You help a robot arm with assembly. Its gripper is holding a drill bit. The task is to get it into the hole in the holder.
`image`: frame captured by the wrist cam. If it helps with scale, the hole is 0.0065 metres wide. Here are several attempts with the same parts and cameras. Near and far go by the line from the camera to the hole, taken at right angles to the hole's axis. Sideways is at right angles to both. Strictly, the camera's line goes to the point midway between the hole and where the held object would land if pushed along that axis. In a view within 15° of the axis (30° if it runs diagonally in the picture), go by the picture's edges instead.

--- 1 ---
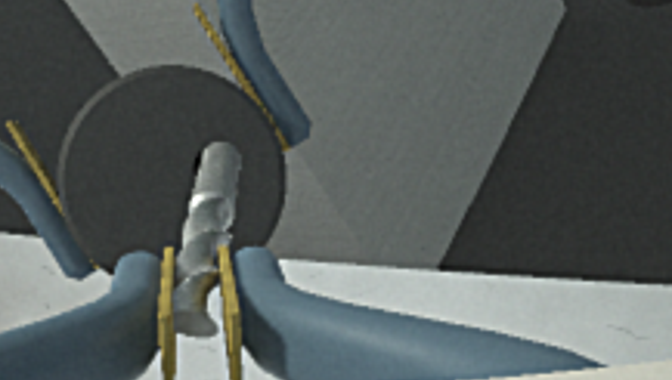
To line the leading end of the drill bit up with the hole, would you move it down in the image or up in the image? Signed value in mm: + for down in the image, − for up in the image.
1.5
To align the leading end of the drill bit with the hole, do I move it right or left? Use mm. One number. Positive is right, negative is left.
-1.2
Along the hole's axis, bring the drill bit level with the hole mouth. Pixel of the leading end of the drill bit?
(220,157)
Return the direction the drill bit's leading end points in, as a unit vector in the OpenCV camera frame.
[0.07, -0.19, 0.98]
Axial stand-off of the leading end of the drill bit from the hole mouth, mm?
Can't tell exactly from nearly end-on: about 0 to 21 mm. A side view would help.

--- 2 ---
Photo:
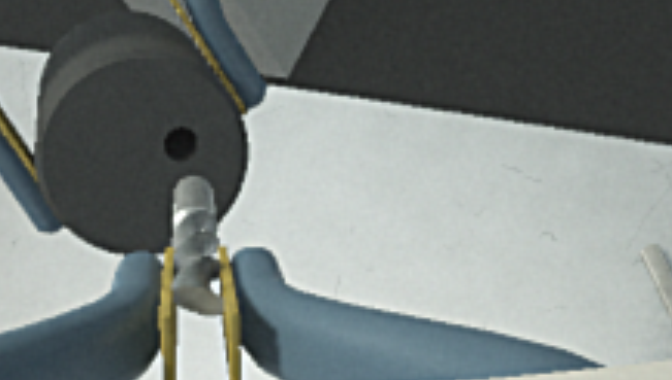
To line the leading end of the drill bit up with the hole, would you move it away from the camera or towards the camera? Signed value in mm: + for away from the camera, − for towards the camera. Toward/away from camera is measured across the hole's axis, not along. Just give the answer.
-2.7
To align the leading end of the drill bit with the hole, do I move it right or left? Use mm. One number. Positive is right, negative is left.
1.3
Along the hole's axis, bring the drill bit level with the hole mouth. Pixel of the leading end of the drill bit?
(180,160)
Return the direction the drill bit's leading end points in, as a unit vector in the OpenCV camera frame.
[0.00, -0.08, 1.00]
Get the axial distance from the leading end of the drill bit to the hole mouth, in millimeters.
20.7 mm

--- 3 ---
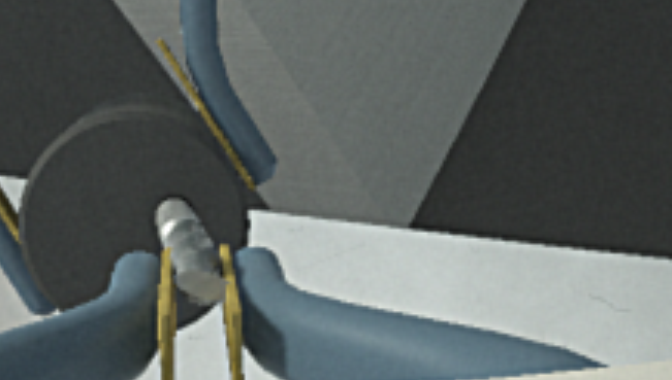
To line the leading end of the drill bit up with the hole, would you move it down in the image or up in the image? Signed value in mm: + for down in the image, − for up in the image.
0.1
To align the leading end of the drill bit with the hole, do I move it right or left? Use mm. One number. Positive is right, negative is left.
0.1
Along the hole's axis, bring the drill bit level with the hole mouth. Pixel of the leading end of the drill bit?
(174,214)
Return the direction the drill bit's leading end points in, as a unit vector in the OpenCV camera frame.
[-0.05, 0.00, 1.00]
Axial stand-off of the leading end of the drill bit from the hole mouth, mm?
Can't tell exactly from nearly end-on: about 0 to 16 mm. A side view would help.

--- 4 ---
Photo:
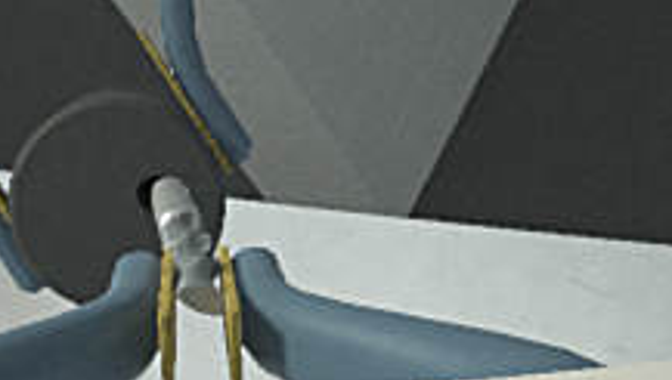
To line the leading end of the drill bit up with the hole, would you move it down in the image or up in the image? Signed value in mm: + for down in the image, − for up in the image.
2.0
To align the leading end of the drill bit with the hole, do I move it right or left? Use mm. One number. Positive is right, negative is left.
-2.9
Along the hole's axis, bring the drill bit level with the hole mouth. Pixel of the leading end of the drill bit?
(170,183)
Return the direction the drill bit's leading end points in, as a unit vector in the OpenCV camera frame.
[-0.06, -0.07, 1.00]
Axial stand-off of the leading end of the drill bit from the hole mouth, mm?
Can't tell exactly from nearly end-on: about 8 to 29 mm. A side view would help.

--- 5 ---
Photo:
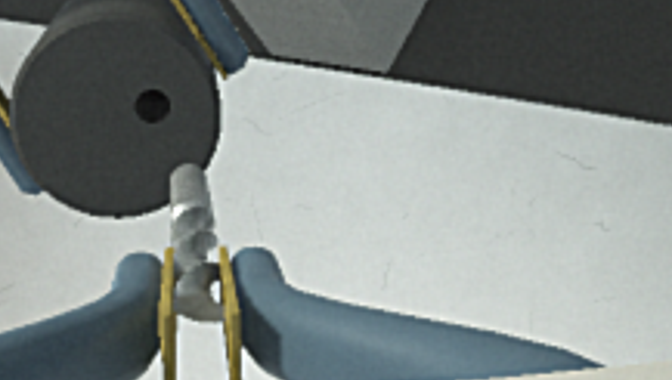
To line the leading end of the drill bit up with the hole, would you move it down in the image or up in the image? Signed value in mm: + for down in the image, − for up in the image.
-7.4
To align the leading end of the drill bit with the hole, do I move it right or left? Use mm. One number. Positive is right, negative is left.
-6.3
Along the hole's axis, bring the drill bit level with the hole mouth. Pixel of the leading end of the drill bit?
(187,145)
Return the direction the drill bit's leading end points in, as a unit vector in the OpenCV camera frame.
[-0.01, -0.12, 0.99]
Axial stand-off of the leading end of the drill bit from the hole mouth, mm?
Can't tell exactly from nearly end-on: about 16 to 37 mm. A side view would help.

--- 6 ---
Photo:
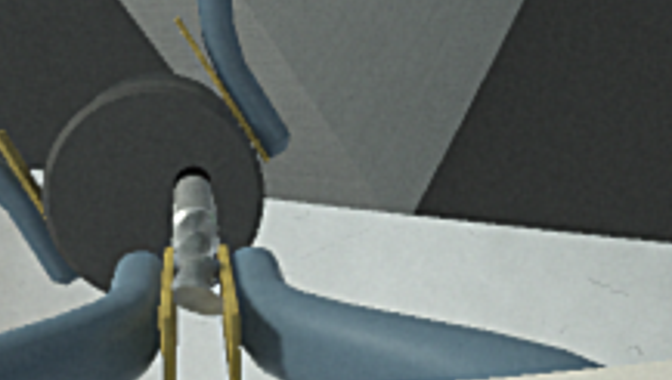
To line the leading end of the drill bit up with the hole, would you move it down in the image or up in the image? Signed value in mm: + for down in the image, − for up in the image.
0.0
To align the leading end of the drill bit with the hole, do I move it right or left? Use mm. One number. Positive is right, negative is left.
0.0
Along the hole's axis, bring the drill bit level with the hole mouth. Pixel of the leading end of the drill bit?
(193,184)
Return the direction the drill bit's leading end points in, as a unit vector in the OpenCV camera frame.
[0.00, -0.08, 1.00]
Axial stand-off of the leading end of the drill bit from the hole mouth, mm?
Can't tell exactly from nearly end-on: about 4 to 25 mm. A side view would help.

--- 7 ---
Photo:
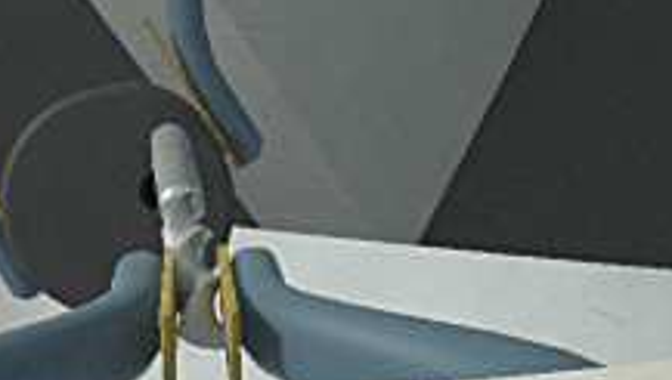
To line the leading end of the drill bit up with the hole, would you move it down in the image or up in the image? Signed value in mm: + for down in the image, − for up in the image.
8.5
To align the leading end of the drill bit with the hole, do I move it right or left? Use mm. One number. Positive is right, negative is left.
-1.8
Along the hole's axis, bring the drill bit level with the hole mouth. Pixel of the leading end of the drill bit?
(169,140)
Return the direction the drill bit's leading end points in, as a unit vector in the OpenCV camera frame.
[-0.07, -0.25, 0.97]
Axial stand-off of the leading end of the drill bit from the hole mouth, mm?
Can't tell exactly from nearly end-on: about 0 to 15 mm. A side view would help.

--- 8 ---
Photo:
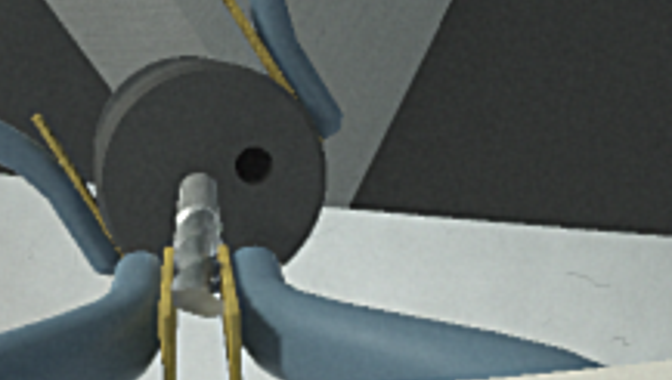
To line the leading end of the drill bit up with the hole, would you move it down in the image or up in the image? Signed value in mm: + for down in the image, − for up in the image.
-3.8
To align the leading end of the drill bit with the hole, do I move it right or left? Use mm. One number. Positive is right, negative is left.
9.6
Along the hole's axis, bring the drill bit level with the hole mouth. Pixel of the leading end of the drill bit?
(197,189)
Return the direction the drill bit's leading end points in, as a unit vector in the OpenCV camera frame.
[0.01, -0.09, 1.00]
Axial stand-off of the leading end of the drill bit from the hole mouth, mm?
Can't tell exactly from nearly end-on: about 0 to 16 mm. A side view would help.
